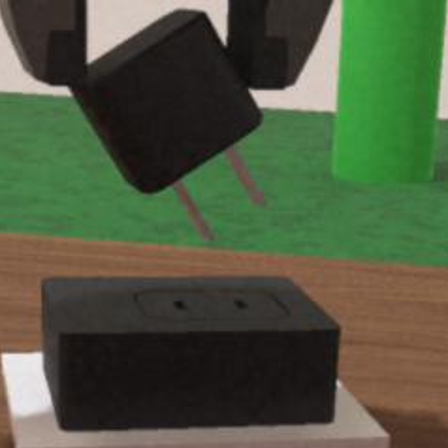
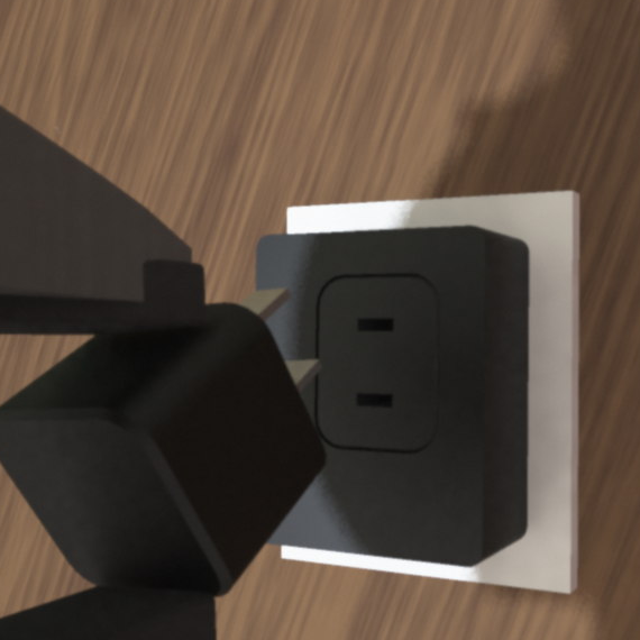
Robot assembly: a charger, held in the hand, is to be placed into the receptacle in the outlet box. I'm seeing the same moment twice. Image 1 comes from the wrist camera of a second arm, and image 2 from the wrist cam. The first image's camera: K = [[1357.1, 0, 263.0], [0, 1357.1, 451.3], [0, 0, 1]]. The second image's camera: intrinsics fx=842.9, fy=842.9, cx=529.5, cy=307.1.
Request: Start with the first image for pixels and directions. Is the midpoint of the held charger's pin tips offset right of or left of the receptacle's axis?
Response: Right
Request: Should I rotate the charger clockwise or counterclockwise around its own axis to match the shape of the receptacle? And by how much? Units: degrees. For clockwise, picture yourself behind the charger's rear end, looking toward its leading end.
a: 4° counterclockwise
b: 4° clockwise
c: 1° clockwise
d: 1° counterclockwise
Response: b
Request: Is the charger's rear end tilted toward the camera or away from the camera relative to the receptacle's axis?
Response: Toward
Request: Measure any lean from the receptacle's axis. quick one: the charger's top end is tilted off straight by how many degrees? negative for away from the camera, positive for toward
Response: +8°
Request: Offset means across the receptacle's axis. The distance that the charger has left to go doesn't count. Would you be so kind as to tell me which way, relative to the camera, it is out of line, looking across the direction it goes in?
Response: Away from the camera
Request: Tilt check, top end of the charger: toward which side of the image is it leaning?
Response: Left
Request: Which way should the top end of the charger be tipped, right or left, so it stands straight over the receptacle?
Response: It should be tipped right.
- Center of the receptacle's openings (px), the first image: (210, 304)
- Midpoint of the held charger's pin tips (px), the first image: (234, 221)
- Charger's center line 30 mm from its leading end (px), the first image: (159, 91)
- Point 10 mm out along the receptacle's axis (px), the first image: (212, 256)
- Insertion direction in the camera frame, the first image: [-0.05, 0.94, 0.35]
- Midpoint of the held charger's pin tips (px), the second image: (289, 328)
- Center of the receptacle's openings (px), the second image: (375, 362)
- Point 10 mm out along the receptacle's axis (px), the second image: (340, 363)
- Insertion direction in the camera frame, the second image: [0.37, 0.04, 0.93]
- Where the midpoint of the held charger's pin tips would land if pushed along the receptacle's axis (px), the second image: (349, 329)
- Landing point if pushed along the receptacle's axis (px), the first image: (231, 298)
